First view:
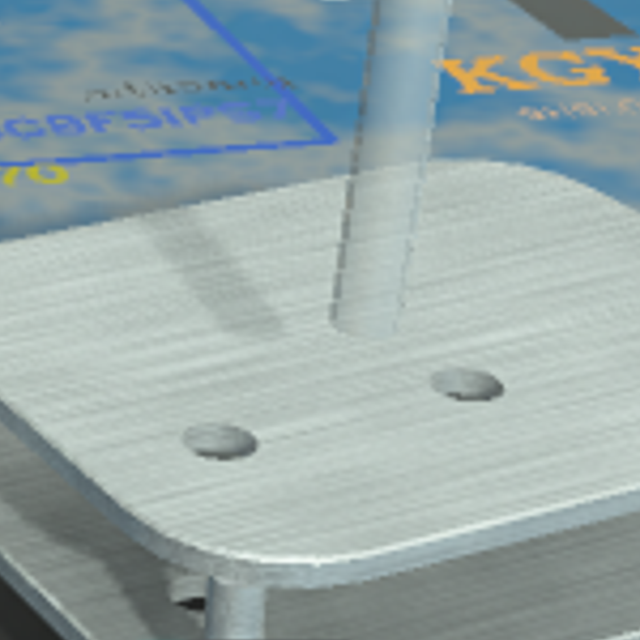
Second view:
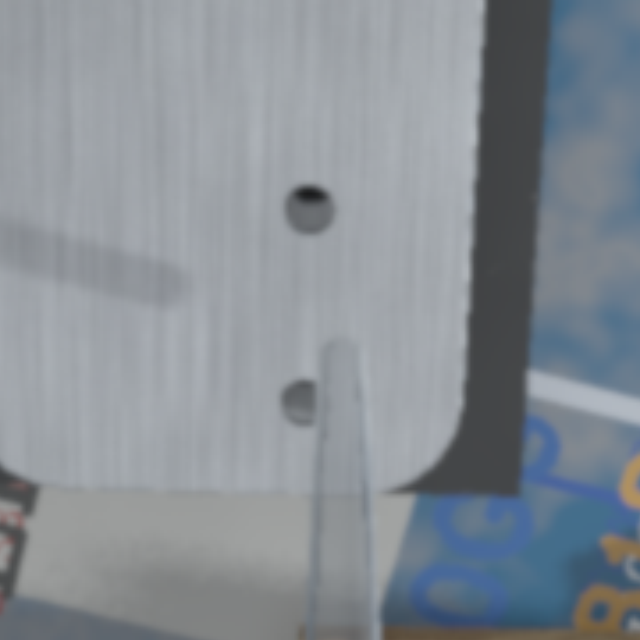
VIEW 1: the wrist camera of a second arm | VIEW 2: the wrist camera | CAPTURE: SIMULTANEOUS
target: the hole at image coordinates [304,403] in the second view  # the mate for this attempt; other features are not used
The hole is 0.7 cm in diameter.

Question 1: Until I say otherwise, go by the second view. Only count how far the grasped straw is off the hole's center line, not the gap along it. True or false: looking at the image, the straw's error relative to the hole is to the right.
True
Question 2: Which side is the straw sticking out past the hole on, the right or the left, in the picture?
right
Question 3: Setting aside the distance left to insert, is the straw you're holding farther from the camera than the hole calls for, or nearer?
Nearer
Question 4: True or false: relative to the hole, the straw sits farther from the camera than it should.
False
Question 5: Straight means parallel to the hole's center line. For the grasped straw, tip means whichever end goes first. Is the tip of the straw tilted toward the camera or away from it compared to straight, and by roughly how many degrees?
Away from the camera, 2°
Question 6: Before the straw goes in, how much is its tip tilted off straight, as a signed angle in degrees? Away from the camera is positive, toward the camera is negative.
+2°
